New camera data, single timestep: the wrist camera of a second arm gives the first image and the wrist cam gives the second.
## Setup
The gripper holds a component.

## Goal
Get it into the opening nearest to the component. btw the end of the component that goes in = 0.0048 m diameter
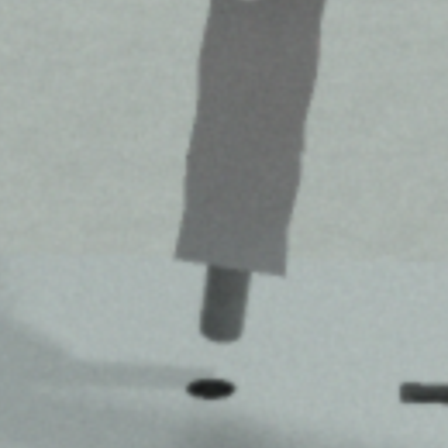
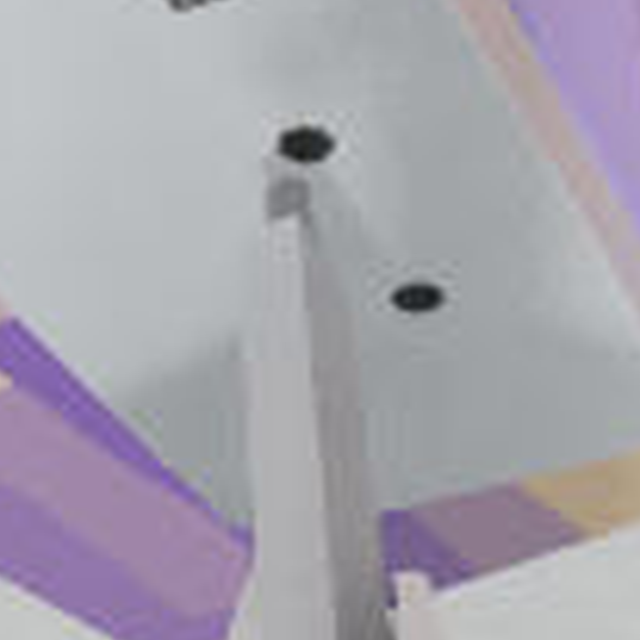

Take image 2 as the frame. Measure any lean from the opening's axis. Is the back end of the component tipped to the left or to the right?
right

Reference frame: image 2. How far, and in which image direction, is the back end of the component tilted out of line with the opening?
4.5° to the right

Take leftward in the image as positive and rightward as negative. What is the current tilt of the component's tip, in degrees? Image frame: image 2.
4.5°

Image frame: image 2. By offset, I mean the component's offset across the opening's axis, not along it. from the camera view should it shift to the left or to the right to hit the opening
to the right

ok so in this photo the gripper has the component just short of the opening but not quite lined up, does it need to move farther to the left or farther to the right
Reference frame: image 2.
farther to the right

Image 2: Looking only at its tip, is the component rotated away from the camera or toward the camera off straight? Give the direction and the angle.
Away from the camera, 10.8°
